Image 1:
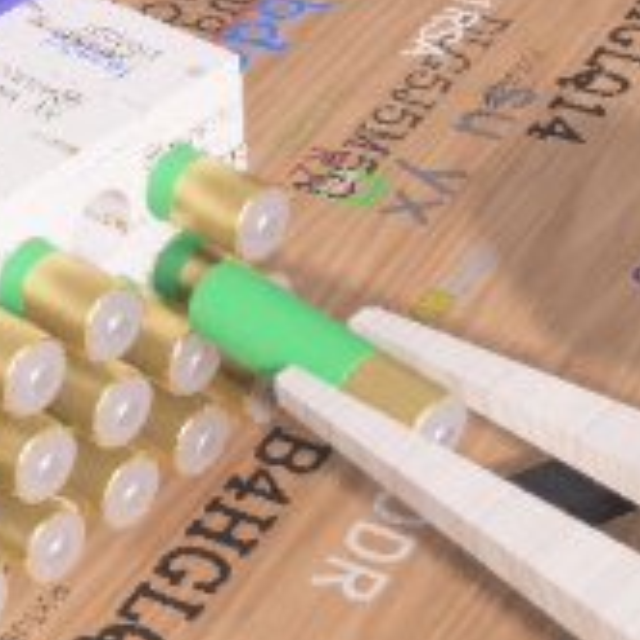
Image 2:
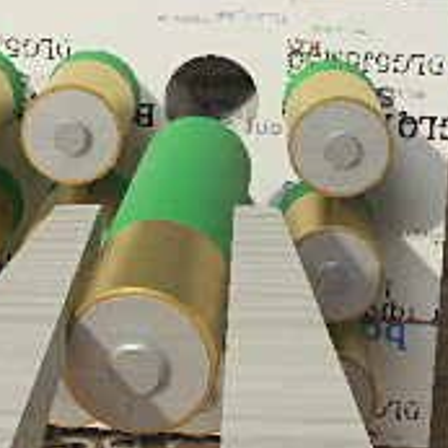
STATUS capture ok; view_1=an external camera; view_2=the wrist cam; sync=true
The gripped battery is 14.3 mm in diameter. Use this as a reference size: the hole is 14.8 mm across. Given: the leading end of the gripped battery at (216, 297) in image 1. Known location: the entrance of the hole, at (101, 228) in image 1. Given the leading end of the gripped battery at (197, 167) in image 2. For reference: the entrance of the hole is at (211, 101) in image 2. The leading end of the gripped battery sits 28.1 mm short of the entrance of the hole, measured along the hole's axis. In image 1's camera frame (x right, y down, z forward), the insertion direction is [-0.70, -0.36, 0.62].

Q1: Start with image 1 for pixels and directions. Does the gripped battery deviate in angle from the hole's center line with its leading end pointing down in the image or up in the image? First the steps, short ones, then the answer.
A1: Leading end at (216, 297)
50 mm back along its center line: (438, 435)
If it were straight, that would be at (450, 416)
The difference has a component of 22.2 px down in the image
At about 6.4 px/mm, that's 22.2 / 6.4 = 3.5 mm
Its rear end leans asin(3.5 / 50) = 4° that way, so its leading end points up in the image
Answer: Up
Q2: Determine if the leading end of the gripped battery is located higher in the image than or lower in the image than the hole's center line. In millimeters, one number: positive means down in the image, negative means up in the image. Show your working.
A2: Leading end at (216, 297), hole at (101, 228)
Gap along the axis ≈ 28.1 mm
Pushed straight in, it lands at (99, 237)
Its miss has a component of 9.3 px down in the image
Scale that way ≈ 5.7 px/mm
Offset = 9.3 / 5.7 = 1.6 mm
Answer: +1.6
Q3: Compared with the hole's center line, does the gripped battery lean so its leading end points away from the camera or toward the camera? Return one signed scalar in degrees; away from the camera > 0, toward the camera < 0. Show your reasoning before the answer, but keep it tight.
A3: If it were straight, the gripped battery would be seen about 55° from end-on
It's seen about 55° from end-on
Its rear end leans 55 - 55 = 0°
Answer: 0
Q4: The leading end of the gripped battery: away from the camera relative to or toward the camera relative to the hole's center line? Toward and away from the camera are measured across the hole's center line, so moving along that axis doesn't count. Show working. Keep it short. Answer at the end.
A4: Image 1: leading end at (216, 297), hole at (101, 228)
Image 2: leading end at (197, 167), hole at (211, 101)
Let g be the gap along the axis, d the offset away from image 1's camera, and s the offset downward in image 1
s ≈ 1.6 mm
In image 1 it looks 22.7 mm out along the axis: 0.79 g + 0.61 d = 22.7
In image 2 it looks -0.4 mm across the axis (right is positive): 0.77 d - 0.63 s = -0.4
Solving: g = 28.1 mm, d = 0.8 mm
Answer: Away
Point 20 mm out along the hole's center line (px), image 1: (184, 269)
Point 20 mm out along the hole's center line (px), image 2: (205, 137)
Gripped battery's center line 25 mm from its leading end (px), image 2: (173, 246)
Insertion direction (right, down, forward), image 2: [0.07, -0.18, 0.98]
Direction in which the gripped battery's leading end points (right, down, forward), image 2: [0.12, -0.21, 0.97]
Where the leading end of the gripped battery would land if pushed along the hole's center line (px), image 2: (206, 111)
